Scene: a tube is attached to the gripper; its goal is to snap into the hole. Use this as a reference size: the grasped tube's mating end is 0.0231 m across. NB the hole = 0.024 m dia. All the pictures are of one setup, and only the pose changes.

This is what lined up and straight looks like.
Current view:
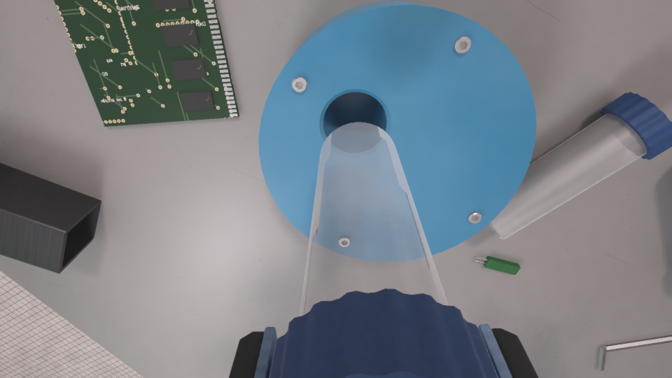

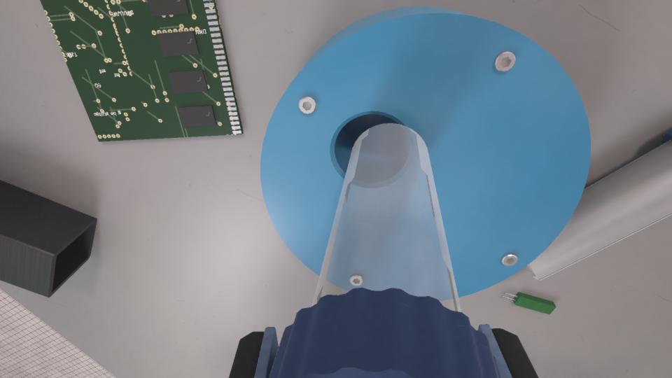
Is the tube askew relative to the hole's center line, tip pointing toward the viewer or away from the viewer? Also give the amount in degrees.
Away, 1 degree
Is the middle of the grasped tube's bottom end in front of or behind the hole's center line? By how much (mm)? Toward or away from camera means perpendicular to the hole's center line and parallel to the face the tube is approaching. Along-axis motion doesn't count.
In front, 0.1 mm
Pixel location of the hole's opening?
(371, 151)
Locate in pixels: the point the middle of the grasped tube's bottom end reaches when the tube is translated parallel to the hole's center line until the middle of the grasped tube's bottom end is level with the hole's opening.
(387, 149)

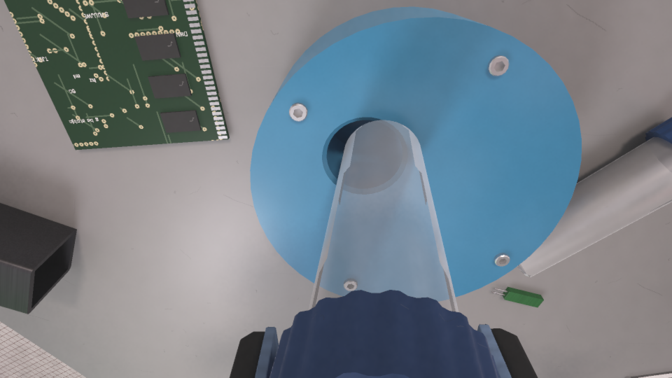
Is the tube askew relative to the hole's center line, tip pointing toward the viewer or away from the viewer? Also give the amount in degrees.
Away, 2 degrees
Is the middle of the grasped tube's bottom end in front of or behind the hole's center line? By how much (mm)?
In front, 1.6 mm
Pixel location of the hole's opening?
(364, 158)
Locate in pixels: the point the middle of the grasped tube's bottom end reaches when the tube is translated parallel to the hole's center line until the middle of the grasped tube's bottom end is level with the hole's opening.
(381, 150)

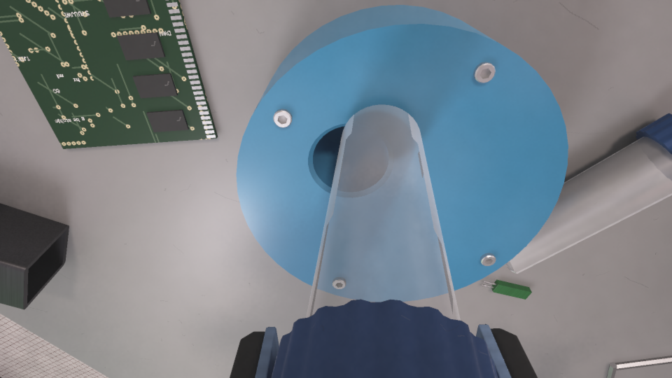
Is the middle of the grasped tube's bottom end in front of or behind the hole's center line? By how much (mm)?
In front, 7.5 mm
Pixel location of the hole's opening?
(350, 162)
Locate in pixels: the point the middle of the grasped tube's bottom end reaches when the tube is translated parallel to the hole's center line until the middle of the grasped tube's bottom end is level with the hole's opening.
(380, 137)

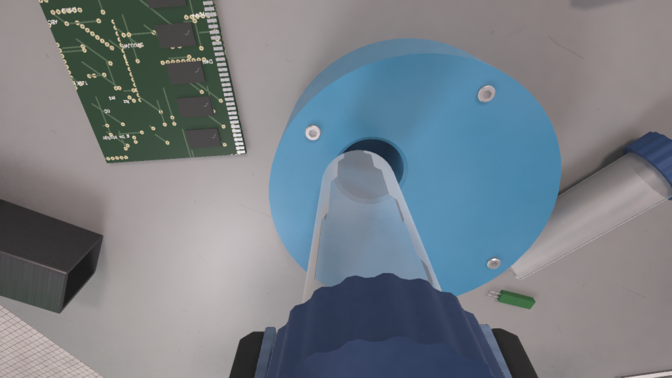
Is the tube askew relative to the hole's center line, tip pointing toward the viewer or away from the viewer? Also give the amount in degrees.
Away, 8 degrees
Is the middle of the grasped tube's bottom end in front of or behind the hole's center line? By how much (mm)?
In front, 4.1 mm
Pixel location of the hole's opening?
(370, 172)
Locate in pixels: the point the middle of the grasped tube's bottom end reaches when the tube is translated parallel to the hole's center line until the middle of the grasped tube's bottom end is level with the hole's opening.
(356, 163)
